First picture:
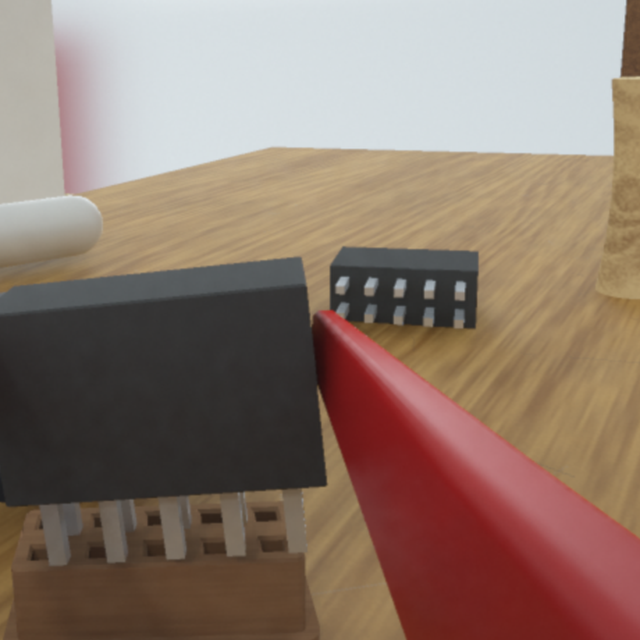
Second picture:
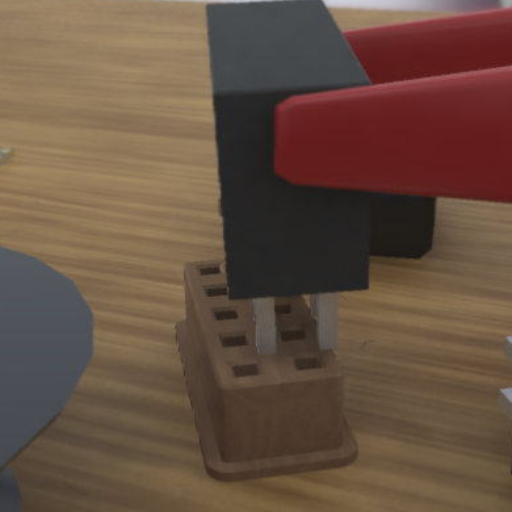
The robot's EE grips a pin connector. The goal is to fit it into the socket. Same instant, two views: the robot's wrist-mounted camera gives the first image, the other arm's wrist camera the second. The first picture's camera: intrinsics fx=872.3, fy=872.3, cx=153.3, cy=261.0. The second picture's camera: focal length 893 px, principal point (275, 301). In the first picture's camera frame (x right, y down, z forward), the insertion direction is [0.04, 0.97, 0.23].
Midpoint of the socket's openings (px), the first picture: (157, 532)
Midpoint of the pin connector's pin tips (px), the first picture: (179, 539)
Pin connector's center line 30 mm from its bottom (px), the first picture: (150, 329)
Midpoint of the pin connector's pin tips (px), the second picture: (285, 285)
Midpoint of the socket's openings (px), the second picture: (254, 310)
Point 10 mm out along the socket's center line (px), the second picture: (252, 245)
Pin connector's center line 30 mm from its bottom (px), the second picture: (278, 84)
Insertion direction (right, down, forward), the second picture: [0.01, 0.90, 0.43]
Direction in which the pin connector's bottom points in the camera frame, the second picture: [0.04, 0.85, 0.52]
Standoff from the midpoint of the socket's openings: 2.0 mm
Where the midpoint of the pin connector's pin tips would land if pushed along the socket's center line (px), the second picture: (285, 297)
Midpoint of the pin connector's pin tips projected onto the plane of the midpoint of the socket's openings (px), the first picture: (180, 551)
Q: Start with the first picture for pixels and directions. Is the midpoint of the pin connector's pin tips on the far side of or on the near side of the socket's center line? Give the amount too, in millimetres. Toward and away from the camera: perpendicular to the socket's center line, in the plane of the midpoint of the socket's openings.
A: Near side, 5.3 mm
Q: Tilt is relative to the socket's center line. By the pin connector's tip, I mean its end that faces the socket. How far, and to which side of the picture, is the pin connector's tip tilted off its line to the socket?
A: 5° to the right
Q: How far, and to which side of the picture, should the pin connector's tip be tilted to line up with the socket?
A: 5° to the left
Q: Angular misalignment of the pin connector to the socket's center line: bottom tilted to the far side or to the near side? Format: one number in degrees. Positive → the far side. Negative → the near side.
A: -3
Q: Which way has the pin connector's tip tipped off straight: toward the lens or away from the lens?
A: Toward the lens, by 3°.
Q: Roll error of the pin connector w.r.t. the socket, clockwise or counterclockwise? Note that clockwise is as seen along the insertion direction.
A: Clockwise
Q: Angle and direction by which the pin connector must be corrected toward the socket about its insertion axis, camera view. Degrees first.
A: 7° counterclockwise
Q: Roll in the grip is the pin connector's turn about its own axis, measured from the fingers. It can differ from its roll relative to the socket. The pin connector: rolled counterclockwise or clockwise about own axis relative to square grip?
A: Clockwise
